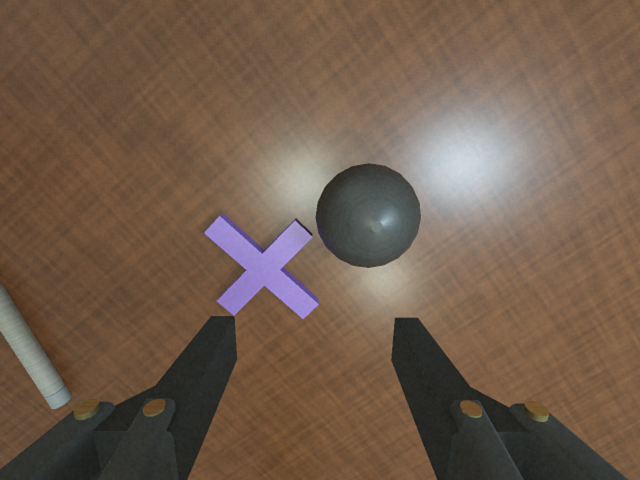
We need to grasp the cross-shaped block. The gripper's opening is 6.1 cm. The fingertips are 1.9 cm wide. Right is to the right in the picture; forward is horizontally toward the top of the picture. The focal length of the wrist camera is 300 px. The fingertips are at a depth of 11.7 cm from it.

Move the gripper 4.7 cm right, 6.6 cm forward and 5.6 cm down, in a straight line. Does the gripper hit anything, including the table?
No

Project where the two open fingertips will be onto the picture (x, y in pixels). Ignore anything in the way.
(346, 162) and (464, 164)
